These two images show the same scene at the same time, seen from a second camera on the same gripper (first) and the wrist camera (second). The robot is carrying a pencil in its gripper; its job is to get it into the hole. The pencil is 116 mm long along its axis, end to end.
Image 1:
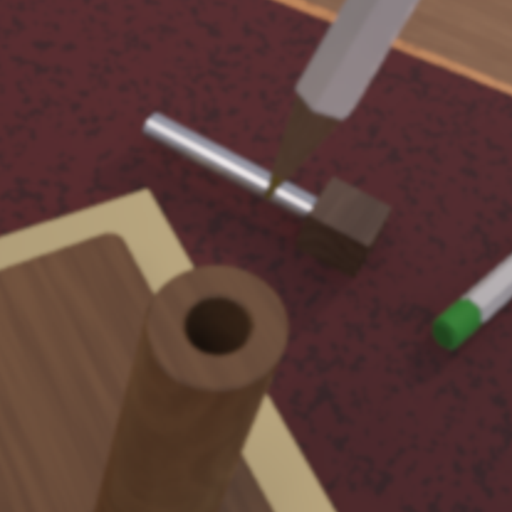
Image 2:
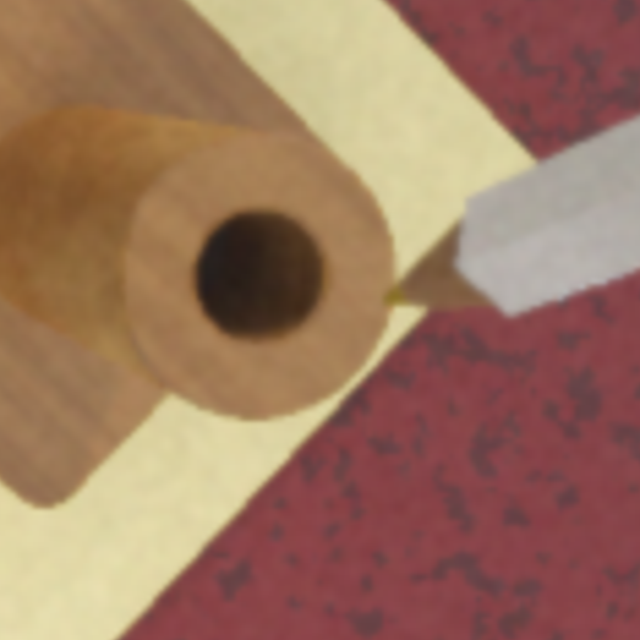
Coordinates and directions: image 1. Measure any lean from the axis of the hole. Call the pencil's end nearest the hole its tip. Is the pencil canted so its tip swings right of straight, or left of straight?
Left
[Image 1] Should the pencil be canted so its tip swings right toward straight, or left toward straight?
Right
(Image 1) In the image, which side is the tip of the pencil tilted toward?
Left
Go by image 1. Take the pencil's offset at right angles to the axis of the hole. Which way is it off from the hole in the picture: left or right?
Right
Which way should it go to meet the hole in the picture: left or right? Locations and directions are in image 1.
Left
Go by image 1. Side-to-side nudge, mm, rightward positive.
-0.8 mm
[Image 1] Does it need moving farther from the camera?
No.
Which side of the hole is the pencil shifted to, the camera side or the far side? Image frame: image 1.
The far side, 1.0 mm.
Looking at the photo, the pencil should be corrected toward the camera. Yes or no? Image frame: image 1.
Yes
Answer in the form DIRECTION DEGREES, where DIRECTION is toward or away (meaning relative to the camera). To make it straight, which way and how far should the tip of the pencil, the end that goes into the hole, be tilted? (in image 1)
away 15.1
